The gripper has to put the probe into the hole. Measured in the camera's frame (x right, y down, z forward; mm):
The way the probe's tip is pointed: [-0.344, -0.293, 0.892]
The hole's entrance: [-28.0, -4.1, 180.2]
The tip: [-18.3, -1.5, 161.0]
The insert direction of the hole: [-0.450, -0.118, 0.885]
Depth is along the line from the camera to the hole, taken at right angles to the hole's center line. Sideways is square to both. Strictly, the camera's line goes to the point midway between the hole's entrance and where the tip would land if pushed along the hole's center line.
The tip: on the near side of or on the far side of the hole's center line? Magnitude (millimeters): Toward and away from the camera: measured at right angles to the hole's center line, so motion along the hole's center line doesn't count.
0 mm
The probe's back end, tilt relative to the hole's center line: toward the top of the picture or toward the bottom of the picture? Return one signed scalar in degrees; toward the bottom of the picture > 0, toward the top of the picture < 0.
11
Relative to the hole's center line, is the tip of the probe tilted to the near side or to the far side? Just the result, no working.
Far side
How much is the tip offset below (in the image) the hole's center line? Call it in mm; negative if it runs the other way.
0
